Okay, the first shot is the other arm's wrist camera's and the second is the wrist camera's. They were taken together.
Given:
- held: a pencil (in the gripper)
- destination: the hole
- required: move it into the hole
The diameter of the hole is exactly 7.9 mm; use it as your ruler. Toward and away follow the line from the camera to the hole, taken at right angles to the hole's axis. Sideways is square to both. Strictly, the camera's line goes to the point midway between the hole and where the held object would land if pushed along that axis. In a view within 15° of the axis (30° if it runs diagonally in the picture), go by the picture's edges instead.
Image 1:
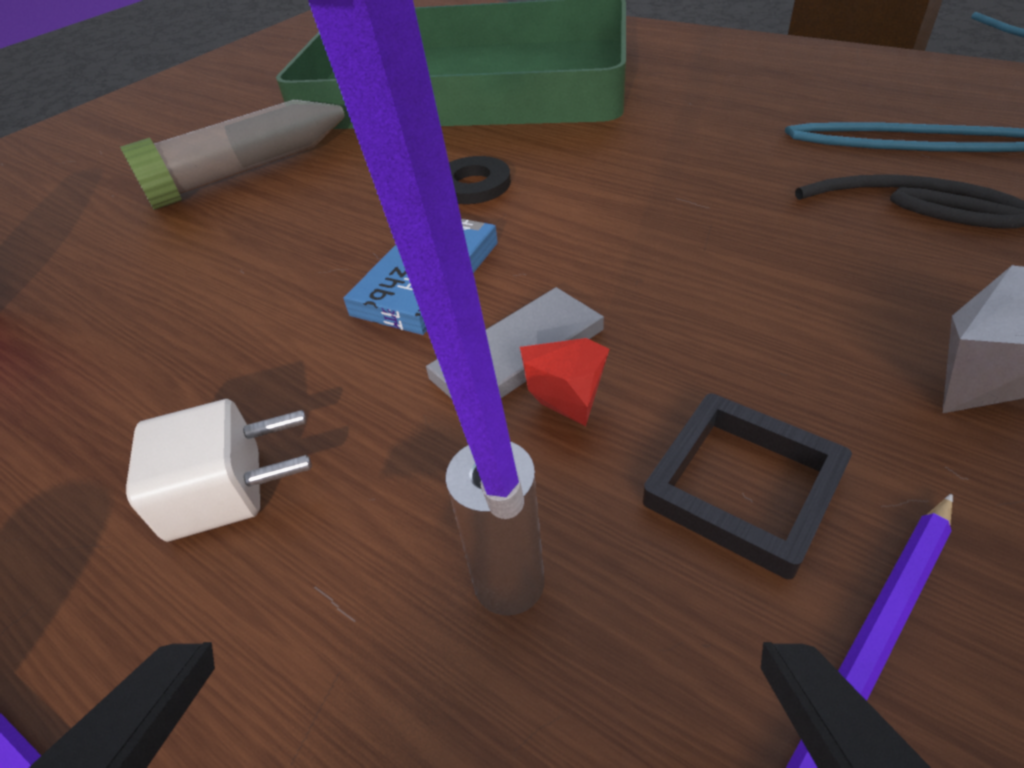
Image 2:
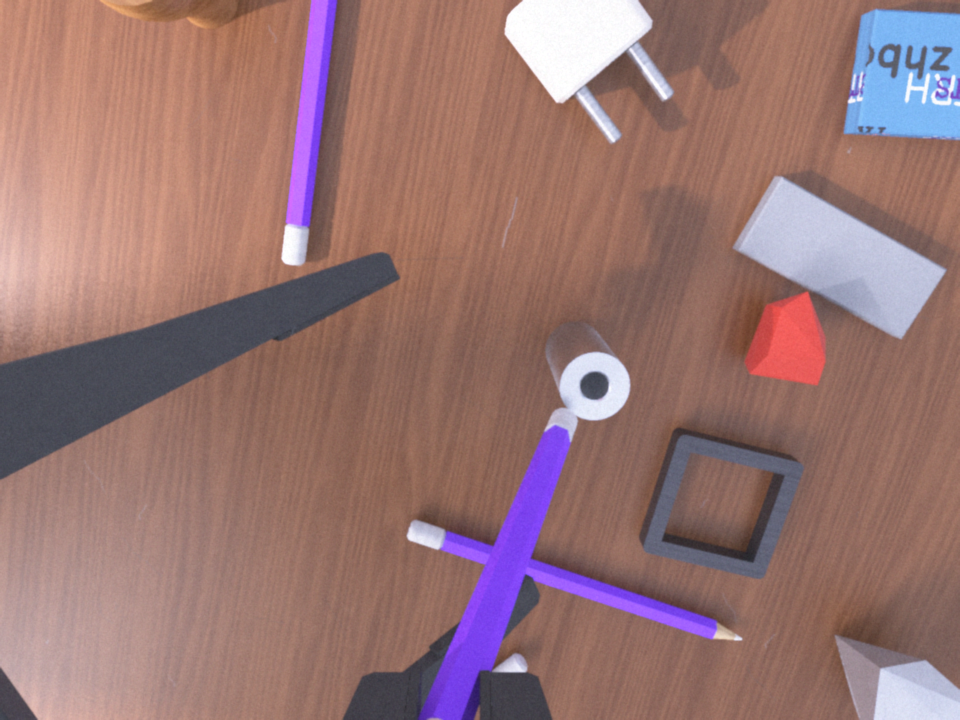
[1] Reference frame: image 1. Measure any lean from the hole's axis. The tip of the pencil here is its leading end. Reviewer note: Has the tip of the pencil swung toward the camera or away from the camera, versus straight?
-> The tip has swung 15° away from the camera.

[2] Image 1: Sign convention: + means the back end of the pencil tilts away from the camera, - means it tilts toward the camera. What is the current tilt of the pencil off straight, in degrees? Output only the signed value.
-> -15

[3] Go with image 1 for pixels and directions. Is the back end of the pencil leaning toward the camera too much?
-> Yes

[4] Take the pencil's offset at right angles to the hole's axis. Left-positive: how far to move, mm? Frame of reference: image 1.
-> 2.3 mm

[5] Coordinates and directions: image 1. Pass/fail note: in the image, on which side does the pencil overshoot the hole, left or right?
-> Right

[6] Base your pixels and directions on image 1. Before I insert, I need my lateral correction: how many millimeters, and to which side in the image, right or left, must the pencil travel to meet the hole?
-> 2.3 mm, left

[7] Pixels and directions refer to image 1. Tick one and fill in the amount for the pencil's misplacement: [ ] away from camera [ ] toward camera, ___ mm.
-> Toward camera, 11.3 mm

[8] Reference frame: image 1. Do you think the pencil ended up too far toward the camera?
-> Yes

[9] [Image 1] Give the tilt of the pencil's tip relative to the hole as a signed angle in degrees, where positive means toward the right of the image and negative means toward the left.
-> +3°

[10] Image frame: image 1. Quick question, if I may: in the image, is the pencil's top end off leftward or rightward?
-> It is off 3° leftward.

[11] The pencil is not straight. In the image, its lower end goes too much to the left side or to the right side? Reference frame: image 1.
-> right
